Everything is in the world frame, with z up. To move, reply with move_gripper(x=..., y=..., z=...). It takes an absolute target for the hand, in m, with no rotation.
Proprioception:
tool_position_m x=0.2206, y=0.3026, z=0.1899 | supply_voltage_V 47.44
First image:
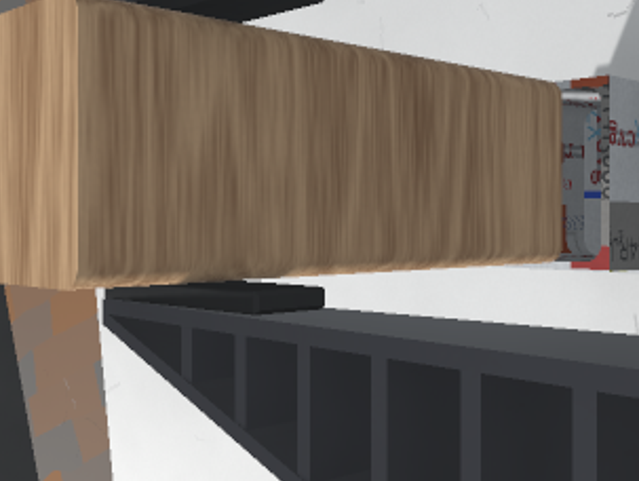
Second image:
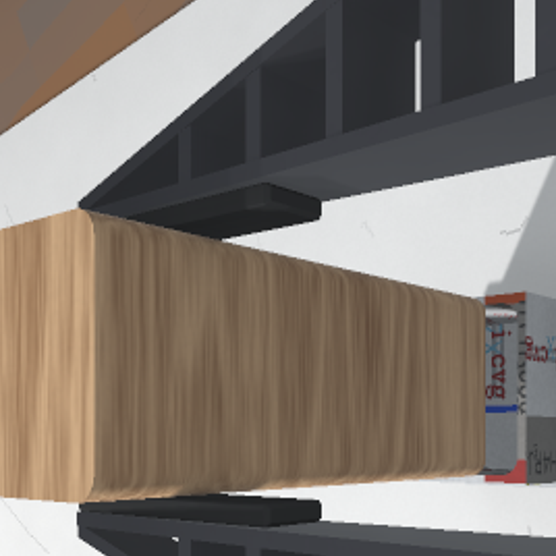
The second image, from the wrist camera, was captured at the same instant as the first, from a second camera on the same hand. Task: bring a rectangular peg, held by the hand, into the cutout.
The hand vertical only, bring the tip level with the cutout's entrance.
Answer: move_gripper(x=0.2206, y=0.3026, z=0.1778)

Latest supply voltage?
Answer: 47.44 V

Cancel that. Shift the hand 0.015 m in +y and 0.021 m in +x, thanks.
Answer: move_gripper(x=0.2416, y=0.3176, z=0.1899)
